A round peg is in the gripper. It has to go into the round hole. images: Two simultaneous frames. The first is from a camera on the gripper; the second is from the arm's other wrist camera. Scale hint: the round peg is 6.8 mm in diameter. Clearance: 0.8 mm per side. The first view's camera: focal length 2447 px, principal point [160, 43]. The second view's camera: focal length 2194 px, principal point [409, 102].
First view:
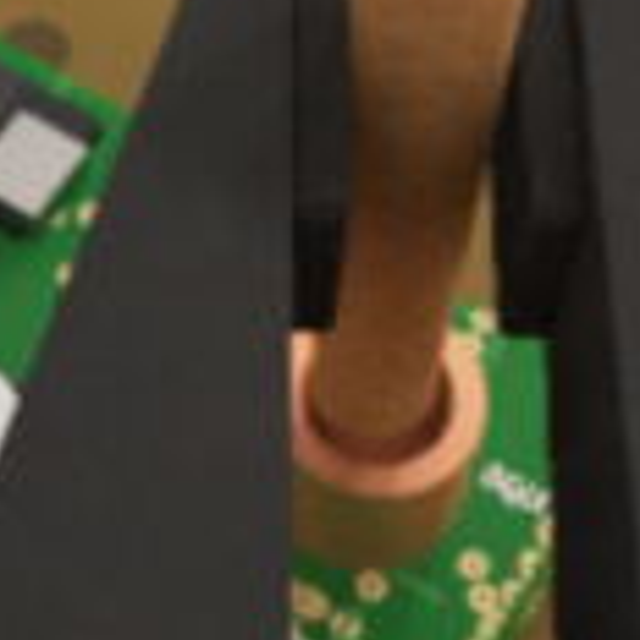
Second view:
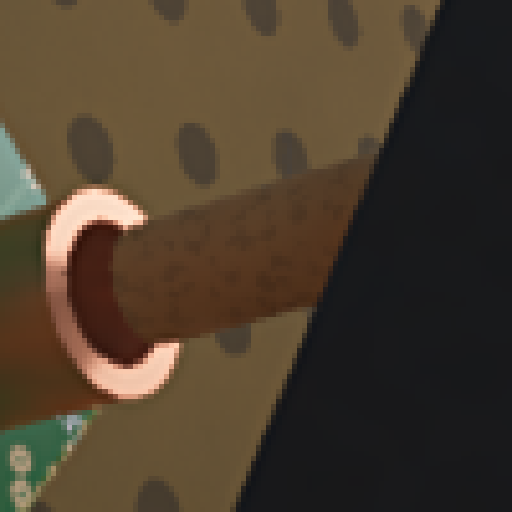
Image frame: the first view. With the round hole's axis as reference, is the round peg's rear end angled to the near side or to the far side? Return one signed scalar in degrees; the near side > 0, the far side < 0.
0
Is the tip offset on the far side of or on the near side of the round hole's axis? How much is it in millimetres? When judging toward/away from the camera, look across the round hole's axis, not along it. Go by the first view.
1 mm to the near side
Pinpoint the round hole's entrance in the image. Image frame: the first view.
[378, 395]
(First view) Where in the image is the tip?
[372, 380]
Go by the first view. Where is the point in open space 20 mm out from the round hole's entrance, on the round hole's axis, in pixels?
[408, 219]
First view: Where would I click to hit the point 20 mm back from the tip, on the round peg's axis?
[403, 198]
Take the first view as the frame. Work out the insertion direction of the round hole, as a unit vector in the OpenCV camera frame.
[0.00, 0.54, 0.84]
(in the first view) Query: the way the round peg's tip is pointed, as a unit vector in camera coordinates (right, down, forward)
[0.00, 0.54, 0.84]
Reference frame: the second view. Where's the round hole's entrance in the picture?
[115, 292]
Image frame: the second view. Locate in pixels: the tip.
[151, 284]
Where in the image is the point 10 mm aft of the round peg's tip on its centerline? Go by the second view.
[303, 240]
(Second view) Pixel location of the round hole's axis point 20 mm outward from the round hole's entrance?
[424, 203]
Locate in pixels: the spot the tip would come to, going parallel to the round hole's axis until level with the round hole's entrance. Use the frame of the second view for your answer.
[108, 296]
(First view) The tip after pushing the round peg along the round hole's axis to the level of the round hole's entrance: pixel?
[368, 403]
